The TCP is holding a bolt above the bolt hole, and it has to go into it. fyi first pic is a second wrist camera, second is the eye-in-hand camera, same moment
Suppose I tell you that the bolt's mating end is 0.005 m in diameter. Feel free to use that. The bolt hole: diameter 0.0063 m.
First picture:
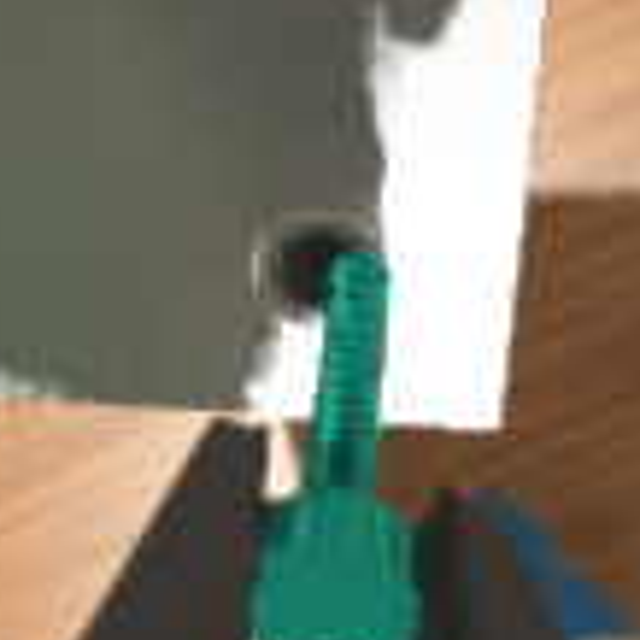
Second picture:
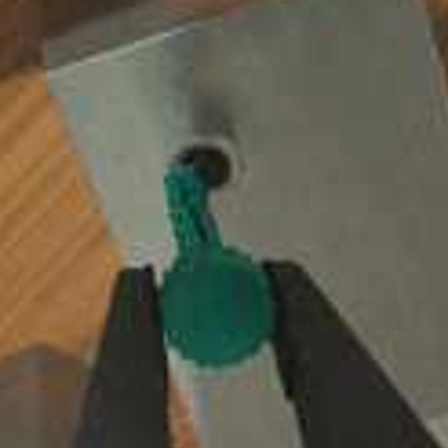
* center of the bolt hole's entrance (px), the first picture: (319, 273)
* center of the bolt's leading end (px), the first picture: (361, 275)
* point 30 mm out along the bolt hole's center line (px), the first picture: (308, 500)
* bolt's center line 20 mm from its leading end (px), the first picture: (341, 456)
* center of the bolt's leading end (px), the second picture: (182, 182)
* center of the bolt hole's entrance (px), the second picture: (204, 170)
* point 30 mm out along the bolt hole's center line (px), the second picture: (240, 326)
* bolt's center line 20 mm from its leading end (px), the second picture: (202, 255)
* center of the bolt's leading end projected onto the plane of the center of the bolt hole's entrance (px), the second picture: (181, 180)
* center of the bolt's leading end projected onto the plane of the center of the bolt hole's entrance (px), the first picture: (361, 271)
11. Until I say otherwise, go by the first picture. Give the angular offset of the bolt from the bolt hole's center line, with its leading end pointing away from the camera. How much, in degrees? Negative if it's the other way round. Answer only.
-9
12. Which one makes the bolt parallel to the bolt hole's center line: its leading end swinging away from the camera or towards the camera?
away
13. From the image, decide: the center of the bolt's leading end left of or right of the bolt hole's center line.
right
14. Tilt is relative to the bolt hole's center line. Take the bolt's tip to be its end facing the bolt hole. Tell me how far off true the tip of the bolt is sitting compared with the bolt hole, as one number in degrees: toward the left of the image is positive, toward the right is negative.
-3°
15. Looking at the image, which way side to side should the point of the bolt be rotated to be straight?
Left
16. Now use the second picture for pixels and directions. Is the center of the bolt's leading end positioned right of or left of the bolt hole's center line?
left
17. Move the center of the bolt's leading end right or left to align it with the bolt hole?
right
